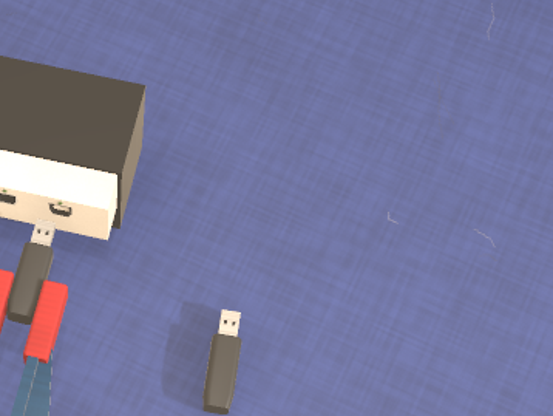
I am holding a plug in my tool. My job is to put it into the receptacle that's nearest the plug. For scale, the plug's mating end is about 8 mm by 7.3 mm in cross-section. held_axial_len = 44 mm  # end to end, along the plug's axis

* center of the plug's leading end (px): (46, 224)
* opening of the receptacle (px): (60, 210)
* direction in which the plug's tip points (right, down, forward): [0.25, -0.90, 0.36]
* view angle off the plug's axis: 63 degrees
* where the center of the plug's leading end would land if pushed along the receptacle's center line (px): (50, 212)
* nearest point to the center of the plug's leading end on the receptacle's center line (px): (57, 222)
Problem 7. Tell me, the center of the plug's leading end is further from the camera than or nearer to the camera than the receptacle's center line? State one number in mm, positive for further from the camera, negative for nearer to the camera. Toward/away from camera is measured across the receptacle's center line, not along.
+5.0
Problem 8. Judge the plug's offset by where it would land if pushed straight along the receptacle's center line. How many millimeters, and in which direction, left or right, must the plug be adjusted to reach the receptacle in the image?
4.0 mm, right
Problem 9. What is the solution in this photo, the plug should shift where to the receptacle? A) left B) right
B
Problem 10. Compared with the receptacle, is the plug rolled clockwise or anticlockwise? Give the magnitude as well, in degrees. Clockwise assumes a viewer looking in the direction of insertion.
Hard to tell from this view: probably between 19 degrees clockwise and 19 degrees anticlockwise. I'd look again from closer, or from another side.
